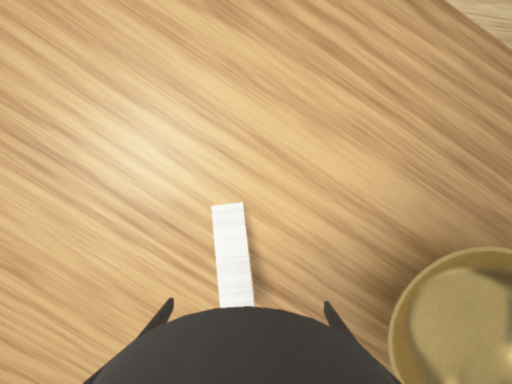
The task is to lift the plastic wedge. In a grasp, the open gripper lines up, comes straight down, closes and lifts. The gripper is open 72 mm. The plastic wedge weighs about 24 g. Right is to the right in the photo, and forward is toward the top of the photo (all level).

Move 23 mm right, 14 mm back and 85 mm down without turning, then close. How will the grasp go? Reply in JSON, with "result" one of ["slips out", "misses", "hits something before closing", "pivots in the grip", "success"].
{"result": "hits something before closing"}

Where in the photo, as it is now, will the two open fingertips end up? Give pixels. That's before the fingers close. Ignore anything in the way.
[234, 267] and [326, 270]
